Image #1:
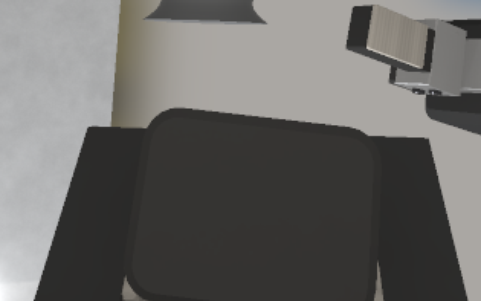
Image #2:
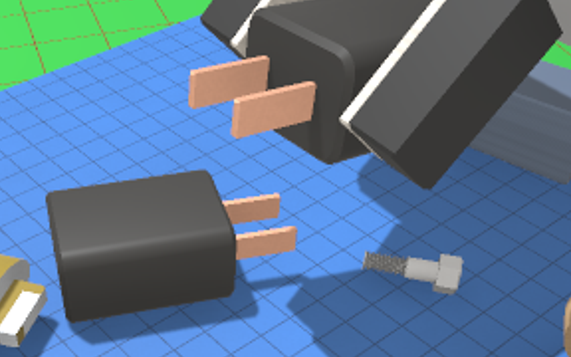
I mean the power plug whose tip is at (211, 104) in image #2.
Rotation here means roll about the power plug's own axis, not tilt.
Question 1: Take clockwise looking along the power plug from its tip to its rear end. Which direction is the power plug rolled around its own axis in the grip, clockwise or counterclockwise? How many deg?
counterclockwise, 4°
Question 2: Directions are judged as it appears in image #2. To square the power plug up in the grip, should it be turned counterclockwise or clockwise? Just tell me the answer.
clockwise
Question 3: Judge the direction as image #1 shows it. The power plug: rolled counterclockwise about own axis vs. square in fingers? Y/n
no
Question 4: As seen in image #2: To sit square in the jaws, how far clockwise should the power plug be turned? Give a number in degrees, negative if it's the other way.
+4
